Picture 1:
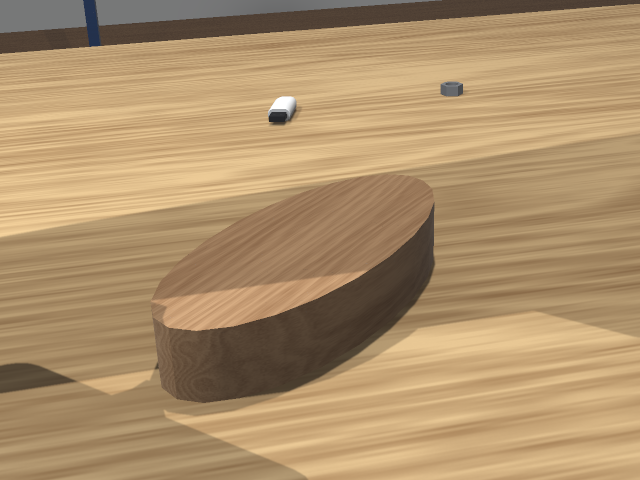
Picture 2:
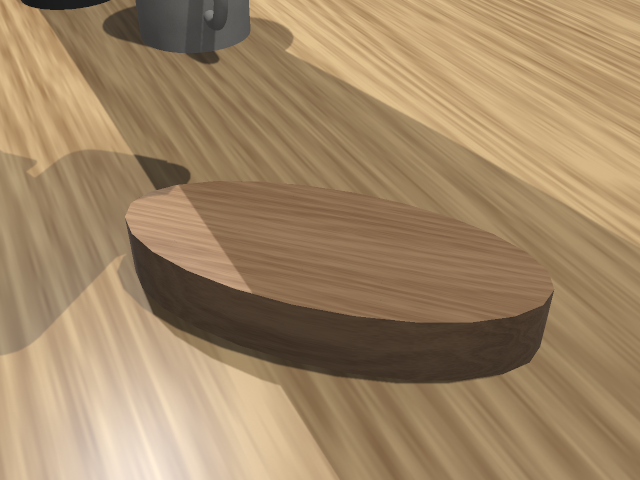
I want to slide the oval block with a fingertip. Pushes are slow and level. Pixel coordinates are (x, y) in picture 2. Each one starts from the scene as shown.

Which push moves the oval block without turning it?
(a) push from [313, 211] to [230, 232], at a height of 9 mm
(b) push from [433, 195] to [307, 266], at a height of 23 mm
(b)
